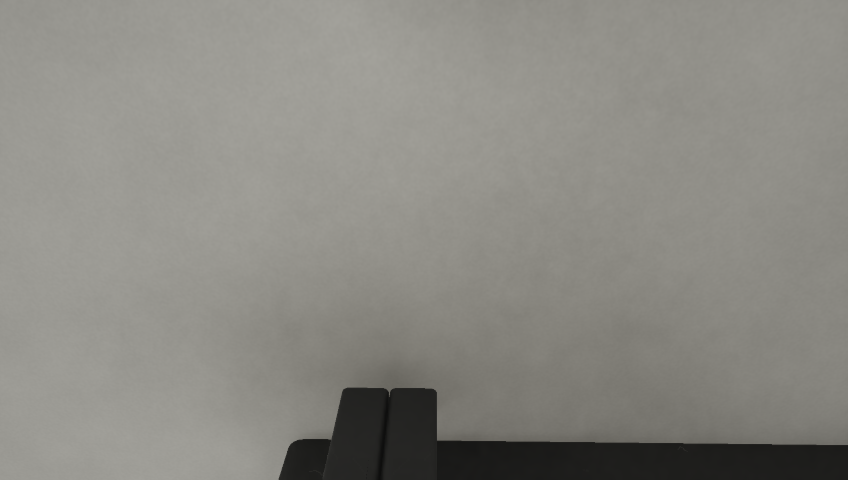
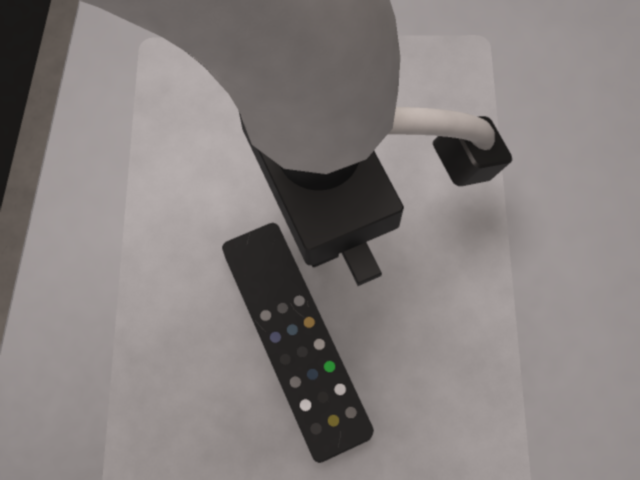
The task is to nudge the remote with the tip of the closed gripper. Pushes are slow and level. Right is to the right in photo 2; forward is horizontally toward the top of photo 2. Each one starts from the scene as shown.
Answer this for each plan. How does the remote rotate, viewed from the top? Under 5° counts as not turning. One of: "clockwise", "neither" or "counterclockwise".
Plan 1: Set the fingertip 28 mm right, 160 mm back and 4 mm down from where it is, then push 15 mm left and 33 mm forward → neither
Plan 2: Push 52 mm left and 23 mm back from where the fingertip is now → counterclockwise
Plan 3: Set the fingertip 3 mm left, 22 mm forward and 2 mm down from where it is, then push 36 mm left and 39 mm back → counterclockwise
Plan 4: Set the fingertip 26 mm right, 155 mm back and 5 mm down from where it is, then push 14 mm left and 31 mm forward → neither
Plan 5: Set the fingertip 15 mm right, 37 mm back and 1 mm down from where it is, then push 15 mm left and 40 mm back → clockwise
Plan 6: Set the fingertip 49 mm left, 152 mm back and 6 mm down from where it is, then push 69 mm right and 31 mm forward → counterclockwise
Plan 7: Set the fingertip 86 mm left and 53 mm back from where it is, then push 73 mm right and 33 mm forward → clockwise
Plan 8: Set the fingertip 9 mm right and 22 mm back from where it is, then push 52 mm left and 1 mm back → counterclockwise
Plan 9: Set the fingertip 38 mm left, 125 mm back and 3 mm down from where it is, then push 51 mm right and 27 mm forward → counterclockwise
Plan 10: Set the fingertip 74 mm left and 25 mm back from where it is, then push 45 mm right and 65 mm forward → clockwise
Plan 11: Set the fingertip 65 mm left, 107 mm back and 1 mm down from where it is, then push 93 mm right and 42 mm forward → counterclockwise
